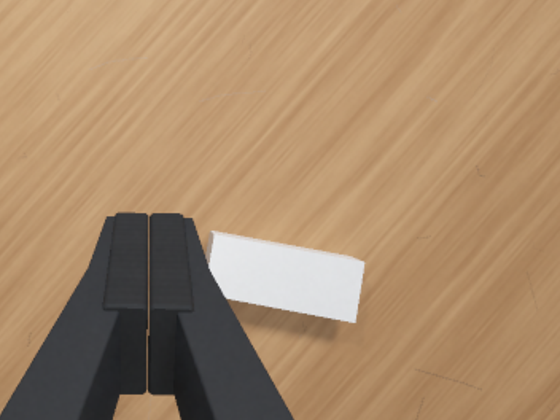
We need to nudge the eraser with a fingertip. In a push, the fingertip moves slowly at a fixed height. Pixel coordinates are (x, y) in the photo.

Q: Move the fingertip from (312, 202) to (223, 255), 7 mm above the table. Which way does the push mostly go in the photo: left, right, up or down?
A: left

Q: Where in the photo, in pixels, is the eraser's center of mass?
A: (279, 274)

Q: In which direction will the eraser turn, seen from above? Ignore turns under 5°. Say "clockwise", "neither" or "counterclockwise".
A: counterclockwise
